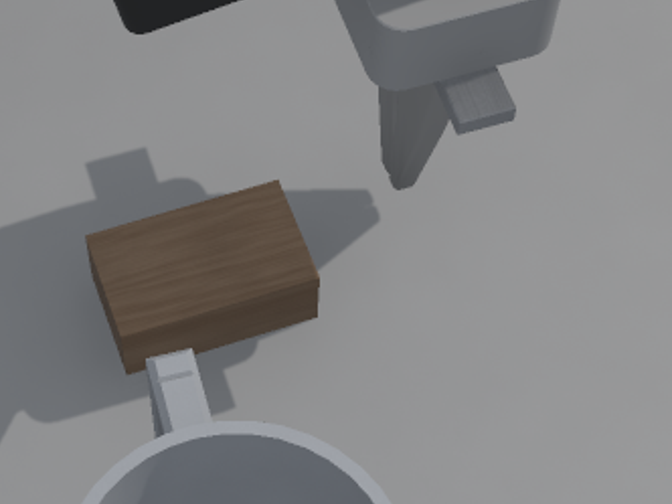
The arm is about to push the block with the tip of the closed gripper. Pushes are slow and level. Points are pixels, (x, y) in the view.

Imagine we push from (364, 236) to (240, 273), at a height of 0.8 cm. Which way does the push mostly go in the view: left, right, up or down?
left

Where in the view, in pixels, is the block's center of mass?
(202, 277)

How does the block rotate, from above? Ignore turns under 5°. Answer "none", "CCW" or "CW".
none
